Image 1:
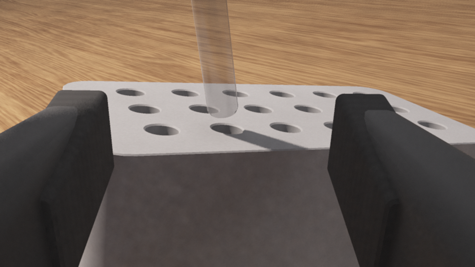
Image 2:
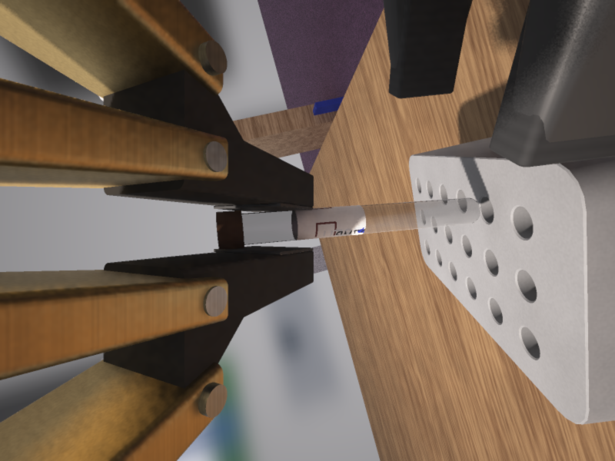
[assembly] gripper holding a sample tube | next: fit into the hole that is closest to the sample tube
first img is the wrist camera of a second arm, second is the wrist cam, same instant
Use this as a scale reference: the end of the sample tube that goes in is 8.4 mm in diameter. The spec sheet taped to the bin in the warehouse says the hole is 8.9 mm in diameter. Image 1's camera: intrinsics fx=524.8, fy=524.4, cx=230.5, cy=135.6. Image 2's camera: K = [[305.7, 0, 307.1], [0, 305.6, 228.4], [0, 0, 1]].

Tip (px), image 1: [223, 110]
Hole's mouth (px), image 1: [227, 128]
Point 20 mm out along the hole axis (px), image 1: [235, 56]
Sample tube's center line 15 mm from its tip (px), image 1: [216, 60]
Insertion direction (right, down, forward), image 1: [-0.12, 0.94, 0.32]
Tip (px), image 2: [471, 210]
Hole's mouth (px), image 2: [485, 210]
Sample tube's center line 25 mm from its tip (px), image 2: [401, 216]
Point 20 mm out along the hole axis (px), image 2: [423, 222]
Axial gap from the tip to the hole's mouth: 6 mm
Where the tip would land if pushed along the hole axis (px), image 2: [489, 207]
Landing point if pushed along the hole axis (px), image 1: [220, 130]
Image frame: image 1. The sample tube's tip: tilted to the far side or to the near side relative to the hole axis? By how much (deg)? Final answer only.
18° to the far side
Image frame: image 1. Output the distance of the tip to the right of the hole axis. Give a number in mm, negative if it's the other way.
-2
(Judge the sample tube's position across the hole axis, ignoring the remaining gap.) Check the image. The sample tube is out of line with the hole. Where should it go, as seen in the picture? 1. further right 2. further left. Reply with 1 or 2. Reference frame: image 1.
1
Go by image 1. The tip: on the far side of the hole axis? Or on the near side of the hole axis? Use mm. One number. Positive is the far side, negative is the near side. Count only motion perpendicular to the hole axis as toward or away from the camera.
-2
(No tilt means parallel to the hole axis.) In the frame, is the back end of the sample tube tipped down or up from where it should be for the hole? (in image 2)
up
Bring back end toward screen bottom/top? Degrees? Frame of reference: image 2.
Toward screen bottom, 6°
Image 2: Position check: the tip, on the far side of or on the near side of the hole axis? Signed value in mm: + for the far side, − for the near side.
-3
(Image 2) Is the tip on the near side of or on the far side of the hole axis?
Near side
